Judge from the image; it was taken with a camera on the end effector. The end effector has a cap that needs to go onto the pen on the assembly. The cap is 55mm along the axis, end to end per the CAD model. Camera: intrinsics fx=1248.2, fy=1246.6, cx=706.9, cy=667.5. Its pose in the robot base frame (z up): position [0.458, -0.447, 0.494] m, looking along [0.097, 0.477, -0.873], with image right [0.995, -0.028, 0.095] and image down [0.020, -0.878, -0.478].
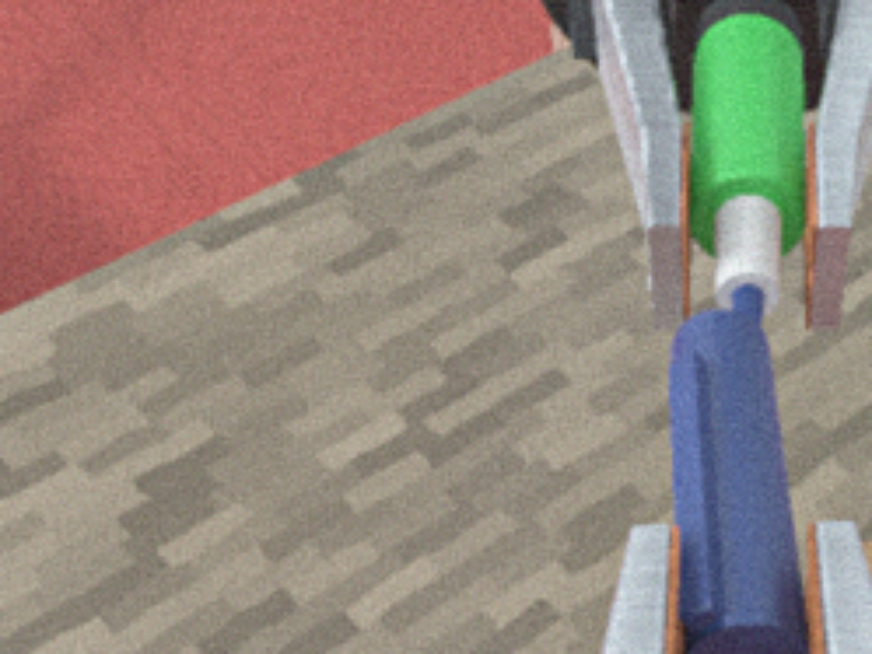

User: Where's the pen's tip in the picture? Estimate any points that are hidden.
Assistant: (747, 349)
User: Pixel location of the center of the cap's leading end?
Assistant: (720, 351)
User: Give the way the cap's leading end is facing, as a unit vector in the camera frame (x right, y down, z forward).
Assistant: [-0.04, -0.73, 0.68]
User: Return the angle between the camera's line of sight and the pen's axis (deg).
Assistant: 45°
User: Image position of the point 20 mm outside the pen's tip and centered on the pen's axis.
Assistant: (747, 470)
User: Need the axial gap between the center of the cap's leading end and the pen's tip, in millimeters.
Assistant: 2.3 mm
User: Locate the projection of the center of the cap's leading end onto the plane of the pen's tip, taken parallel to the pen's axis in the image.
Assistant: (720, 338)
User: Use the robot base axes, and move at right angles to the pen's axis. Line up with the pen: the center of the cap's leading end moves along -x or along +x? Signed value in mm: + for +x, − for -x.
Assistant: 3.7
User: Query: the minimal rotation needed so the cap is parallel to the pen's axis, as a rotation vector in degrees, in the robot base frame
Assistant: [12, -1, -2]
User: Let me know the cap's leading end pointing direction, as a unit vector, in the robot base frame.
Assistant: [0.01, 0.97, -0.25]
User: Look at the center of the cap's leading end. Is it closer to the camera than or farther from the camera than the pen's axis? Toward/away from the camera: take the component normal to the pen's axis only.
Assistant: closer
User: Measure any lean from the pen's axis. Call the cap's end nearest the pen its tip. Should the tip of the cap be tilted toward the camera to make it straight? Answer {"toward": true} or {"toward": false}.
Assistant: {"toward": true}
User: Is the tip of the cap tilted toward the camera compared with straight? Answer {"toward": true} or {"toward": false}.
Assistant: {"toward": false}
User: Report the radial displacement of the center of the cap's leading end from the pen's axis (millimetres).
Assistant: 4.0 mm
